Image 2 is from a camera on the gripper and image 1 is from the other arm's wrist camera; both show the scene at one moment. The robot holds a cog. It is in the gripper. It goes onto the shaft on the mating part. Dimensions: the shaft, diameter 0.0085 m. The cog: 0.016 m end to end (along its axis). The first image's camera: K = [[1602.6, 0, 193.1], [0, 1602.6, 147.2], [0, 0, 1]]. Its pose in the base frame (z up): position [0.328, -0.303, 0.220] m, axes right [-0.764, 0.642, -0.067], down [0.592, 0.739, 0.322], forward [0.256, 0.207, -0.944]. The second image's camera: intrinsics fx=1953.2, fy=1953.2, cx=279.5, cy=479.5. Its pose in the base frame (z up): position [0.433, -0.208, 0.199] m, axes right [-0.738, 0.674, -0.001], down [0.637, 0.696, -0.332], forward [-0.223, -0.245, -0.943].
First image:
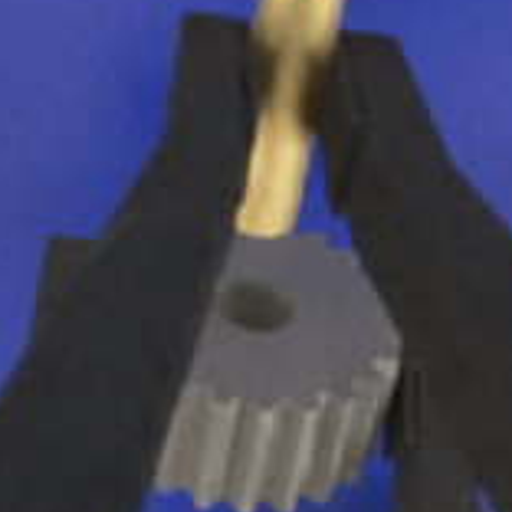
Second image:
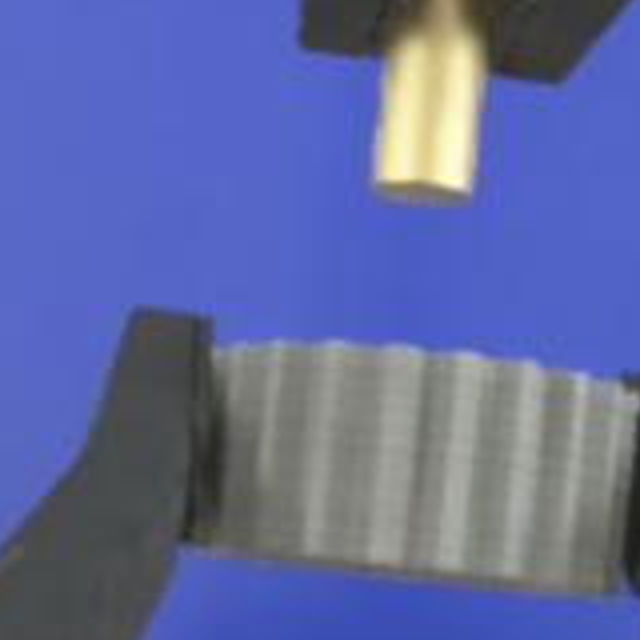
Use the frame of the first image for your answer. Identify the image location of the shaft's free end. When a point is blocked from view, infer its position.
[258, 212]

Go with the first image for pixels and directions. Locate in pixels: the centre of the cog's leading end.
[255, 304]

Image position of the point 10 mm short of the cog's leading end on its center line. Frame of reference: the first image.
[242, 367]

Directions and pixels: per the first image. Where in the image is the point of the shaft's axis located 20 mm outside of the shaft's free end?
[230, 347]

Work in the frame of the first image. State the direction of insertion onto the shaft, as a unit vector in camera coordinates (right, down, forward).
[0.14, -0.82, -0.56]

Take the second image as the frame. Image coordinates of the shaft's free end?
[420, 192]

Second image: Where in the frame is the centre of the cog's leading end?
[422, 379]

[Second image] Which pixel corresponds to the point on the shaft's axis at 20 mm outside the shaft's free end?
[394, 430]

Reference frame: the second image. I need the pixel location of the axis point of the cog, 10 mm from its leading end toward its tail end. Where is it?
[409, 497]

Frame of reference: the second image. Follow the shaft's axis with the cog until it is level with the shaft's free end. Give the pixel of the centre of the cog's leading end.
[442, 202]

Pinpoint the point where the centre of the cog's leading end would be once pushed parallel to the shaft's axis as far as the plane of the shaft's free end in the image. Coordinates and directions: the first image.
[276, 201]

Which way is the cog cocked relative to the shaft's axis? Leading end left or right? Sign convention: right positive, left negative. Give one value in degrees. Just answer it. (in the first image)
0

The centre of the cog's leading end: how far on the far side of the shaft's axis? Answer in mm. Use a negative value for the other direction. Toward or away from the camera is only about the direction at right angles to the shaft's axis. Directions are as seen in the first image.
2.9

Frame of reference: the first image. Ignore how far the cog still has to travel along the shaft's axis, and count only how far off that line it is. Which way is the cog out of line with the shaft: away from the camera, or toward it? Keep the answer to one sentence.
It is out of line away from the camera.

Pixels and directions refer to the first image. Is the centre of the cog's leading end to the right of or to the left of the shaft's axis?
Right

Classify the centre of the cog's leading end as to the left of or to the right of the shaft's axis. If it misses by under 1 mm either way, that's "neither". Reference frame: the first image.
Right

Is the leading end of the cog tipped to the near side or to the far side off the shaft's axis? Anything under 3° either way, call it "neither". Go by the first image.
neither

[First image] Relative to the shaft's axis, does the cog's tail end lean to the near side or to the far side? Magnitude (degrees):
0°
